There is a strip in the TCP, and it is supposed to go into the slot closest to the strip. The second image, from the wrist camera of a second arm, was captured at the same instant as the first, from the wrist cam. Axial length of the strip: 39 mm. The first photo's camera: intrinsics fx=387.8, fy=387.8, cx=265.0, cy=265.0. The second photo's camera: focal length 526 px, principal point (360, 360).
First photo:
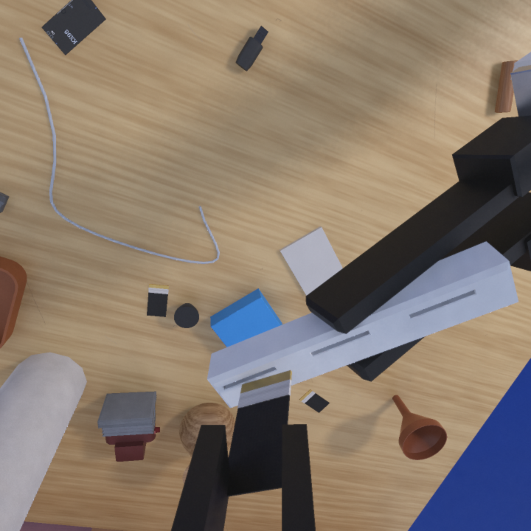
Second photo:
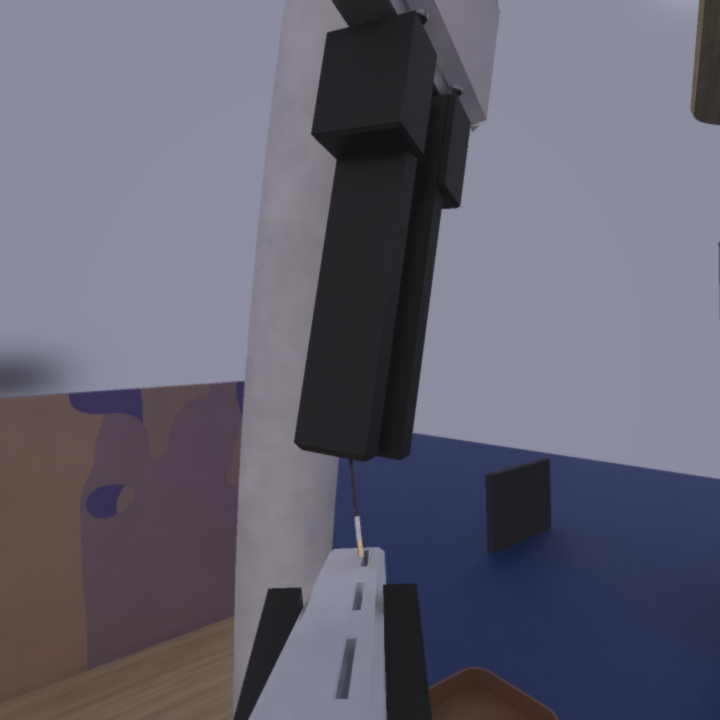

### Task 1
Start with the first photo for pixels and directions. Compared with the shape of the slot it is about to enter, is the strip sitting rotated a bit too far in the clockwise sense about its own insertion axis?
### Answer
No
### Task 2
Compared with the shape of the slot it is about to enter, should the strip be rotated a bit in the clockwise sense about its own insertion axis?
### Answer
Yes
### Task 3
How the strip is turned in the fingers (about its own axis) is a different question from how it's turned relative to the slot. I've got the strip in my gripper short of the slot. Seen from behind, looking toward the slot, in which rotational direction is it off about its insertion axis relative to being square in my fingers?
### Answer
Counter-clockwise
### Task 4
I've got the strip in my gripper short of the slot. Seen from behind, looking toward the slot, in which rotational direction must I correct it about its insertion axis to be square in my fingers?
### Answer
Clockwise
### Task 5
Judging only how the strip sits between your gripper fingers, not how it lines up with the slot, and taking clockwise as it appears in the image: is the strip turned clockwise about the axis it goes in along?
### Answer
No
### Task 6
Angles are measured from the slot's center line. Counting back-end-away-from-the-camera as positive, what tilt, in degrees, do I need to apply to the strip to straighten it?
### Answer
-8 degrees
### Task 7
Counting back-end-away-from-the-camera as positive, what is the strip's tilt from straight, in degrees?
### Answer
8 degrees
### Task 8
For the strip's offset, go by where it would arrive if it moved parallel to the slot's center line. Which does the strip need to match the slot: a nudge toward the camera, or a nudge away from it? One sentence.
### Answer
It needs a nudge away from the camera.
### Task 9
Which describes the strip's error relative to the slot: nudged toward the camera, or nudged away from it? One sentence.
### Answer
It's nudged toward the camera.
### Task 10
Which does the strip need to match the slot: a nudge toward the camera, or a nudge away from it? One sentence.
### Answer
It needs a nudge away from the camera.
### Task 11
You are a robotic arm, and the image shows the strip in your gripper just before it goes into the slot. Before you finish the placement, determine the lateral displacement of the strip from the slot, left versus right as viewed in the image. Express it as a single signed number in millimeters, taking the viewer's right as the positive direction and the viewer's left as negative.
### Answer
+6.3 mm
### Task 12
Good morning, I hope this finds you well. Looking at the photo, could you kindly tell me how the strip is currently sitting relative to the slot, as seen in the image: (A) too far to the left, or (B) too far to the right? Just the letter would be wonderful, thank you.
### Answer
B
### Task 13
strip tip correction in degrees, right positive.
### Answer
-7
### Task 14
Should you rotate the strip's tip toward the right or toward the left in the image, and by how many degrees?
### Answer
Toward the left, 7°
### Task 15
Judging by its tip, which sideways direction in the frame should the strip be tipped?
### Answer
Left
